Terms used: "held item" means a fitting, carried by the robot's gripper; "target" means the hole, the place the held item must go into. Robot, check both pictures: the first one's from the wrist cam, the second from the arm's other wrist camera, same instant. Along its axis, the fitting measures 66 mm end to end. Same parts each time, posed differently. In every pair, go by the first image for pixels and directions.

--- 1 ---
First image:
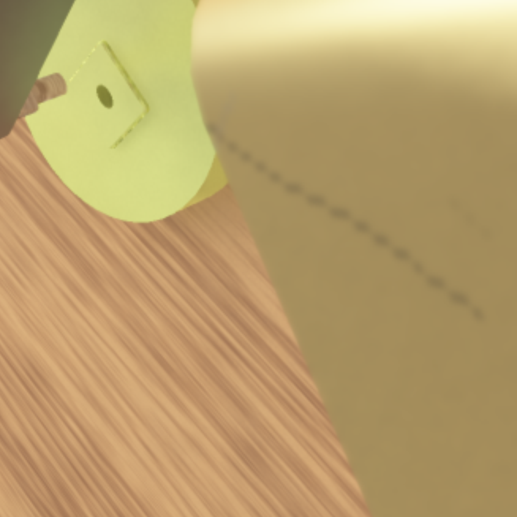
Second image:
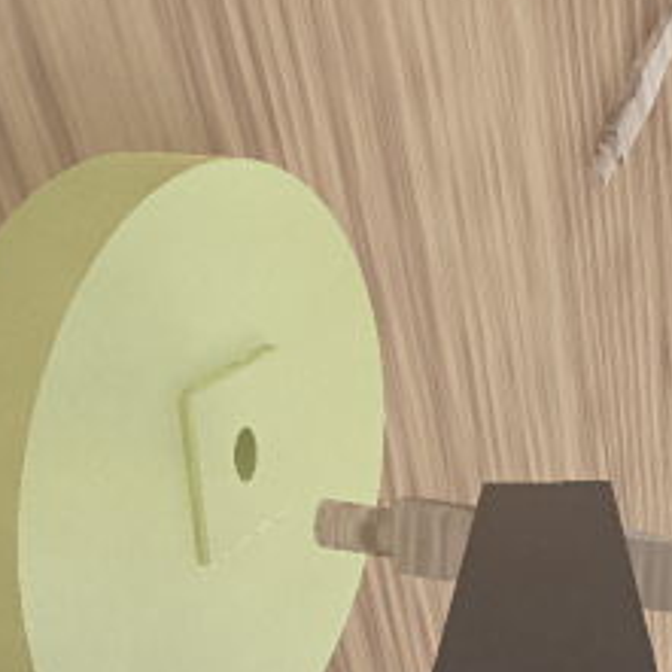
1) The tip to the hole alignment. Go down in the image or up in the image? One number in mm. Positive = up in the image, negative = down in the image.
-5.6
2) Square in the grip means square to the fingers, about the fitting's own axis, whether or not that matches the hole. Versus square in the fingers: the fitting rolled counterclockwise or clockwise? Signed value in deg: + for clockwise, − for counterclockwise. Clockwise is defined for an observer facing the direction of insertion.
7
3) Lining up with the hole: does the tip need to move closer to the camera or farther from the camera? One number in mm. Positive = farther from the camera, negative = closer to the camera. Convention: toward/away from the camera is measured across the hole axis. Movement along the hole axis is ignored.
-2.2
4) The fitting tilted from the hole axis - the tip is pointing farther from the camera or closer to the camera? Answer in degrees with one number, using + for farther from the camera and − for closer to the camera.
-5
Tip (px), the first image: [61, 83]
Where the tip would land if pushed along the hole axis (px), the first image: [89, 73]

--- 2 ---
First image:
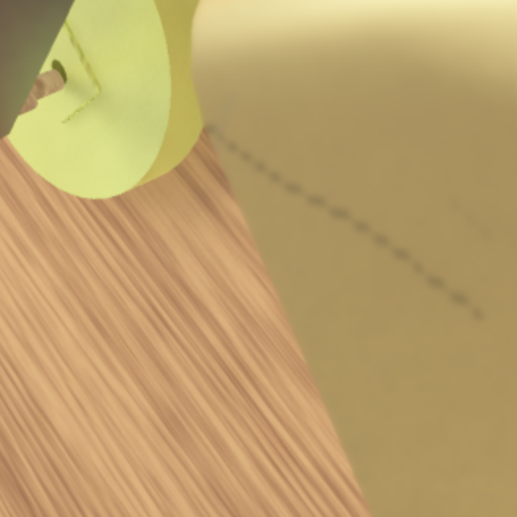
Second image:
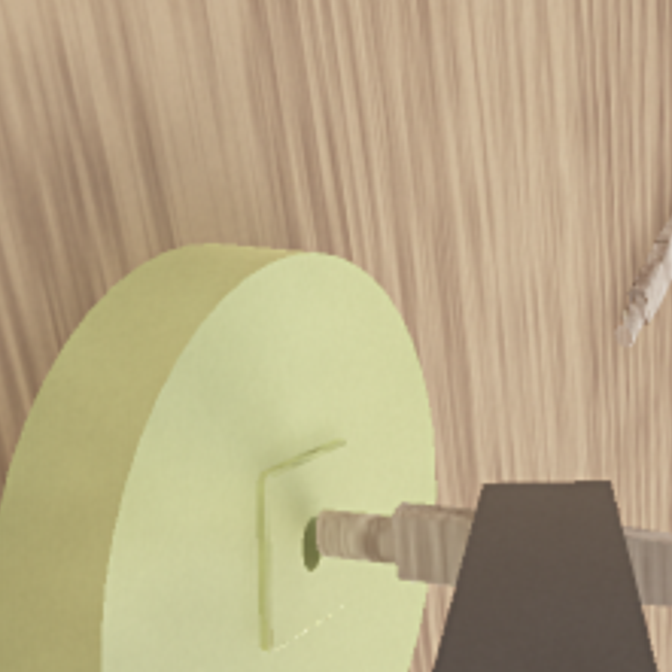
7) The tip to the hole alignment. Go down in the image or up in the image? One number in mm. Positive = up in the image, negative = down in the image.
1.3
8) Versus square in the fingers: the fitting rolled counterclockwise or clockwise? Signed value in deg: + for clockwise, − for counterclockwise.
0
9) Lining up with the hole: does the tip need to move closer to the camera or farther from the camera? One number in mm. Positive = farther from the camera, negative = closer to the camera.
0.4
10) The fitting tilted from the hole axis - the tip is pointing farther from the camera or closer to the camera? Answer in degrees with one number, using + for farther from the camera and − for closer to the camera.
-2
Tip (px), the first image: [57, 79]
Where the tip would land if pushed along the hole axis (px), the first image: [62, 77]

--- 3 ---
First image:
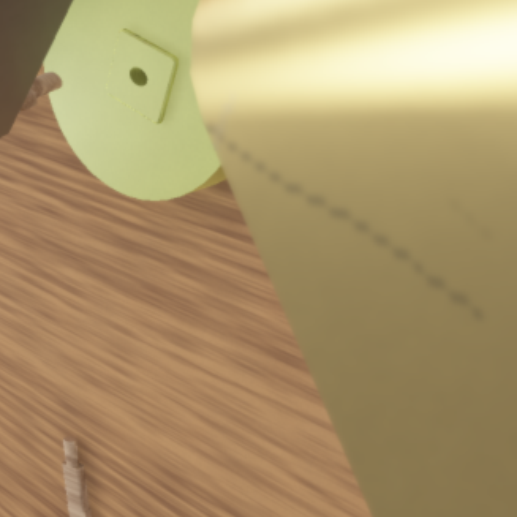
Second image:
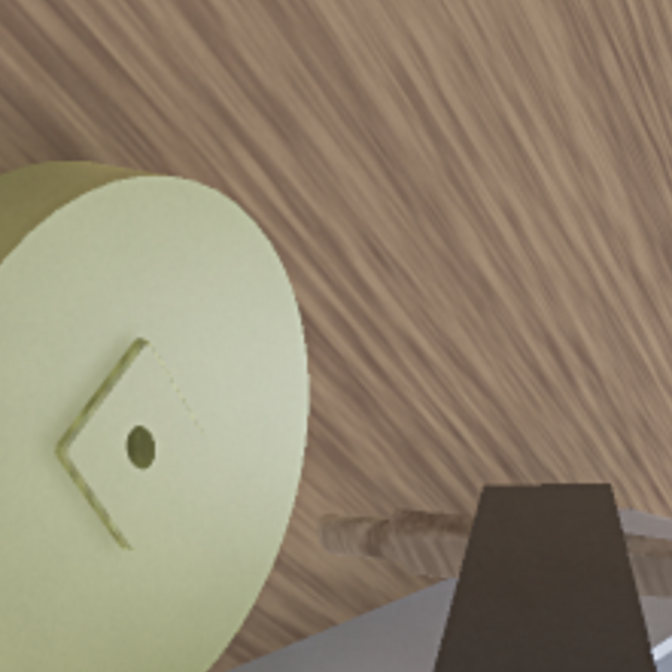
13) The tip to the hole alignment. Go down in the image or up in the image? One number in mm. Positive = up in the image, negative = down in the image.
-3.3
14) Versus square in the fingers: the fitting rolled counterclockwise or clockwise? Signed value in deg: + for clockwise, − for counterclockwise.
-30
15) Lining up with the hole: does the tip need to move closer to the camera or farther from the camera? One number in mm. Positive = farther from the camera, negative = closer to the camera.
2.1
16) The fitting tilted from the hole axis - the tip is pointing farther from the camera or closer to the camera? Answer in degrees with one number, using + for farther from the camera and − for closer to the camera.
-3
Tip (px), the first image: [54, 79]
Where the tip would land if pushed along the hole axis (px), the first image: [142, 60]

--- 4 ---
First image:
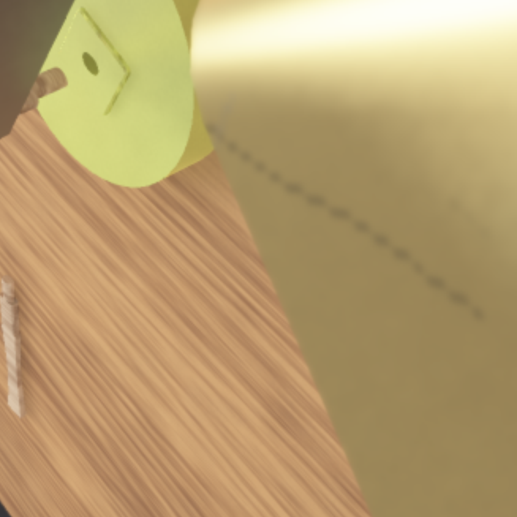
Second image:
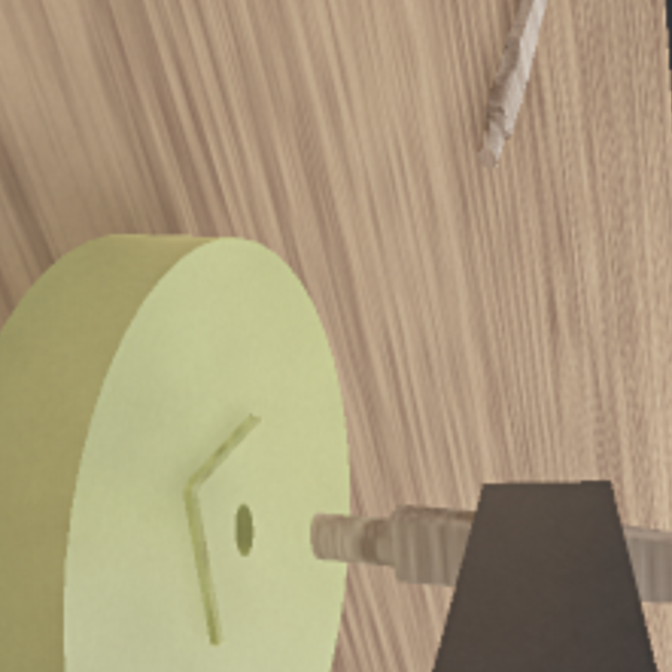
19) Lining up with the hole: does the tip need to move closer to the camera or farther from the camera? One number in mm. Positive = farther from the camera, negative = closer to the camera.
0.1
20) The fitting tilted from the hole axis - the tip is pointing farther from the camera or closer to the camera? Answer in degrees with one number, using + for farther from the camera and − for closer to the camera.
0
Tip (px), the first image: [61, 76]
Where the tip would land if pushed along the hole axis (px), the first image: [90, 63]
